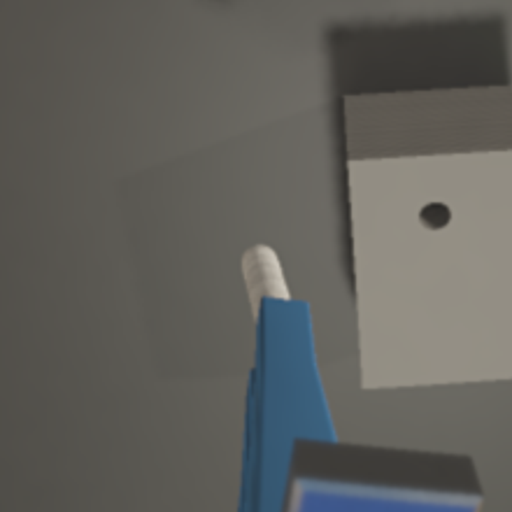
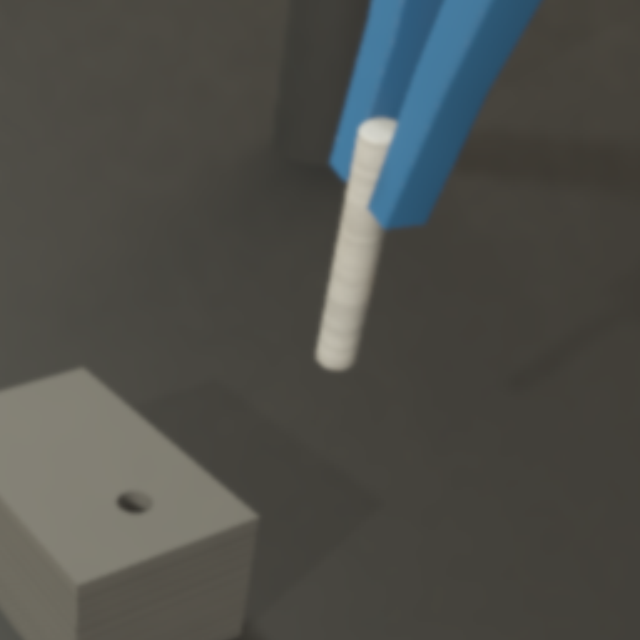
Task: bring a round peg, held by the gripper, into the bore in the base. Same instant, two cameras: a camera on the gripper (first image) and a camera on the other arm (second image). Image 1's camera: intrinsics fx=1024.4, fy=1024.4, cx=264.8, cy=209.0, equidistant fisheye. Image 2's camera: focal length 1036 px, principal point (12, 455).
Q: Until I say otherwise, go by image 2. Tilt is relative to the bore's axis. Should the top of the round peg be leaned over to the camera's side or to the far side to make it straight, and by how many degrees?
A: To the far side, 15 degrees.
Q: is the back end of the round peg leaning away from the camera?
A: no
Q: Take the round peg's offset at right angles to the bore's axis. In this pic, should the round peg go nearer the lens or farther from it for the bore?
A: Nearer
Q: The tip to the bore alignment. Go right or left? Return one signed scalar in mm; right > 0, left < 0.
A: -39.6
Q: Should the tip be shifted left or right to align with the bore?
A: left
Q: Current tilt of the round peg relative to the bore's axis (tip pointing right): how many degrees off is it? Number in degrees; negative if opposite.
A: +1
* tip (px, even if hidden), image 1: (258, 261)
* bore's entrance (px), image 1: (435, 216)
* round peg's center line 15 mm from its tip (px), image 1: (266, 289)
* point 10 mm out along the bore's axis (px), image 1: (439, 237)
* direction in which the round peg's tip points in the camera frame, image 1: [-0.12, -0.36, 0.93]
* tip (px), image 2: (335, 358)
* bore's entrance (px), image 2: (134, 502)
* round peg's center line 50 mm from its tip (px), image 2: (376, 159)
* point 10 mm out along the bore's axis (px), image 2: (137, 466)
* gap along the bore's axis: 31.6 mm
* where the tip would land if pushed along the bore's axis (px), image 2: (313, 475)
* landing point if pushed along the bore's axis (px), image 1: (264, 188)
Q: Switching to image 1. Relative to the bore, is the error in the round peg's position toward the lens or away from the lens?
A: Toward the lens
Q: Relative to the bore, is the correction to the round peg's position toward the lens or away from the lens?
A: Away from the lens
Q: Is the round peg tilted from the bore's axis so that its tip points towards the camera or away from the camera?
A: away
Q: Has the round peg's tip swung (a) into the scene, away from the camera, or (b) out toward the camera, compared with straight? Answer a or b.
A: a
